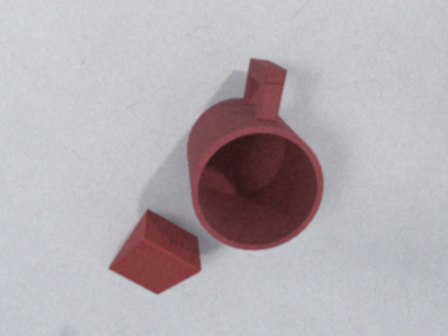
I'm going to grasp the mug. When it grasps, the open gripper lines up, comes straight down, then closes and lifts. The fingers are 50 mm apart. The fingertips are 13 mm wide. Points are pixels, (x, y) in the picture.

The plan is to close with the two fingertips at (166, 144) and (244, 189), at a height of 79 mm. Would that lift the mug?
Yes
